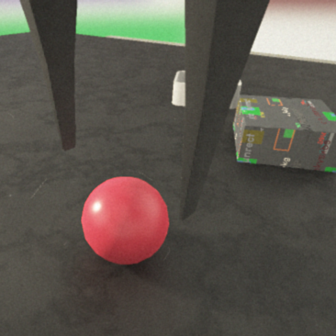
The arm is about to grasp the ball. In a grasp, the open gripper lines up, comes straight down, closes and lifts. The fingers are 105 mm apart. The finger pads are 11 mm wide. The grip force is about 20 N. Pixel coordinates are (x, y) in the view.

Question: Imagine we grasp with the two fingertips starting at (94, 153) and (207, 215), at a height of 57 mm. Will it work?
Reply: No
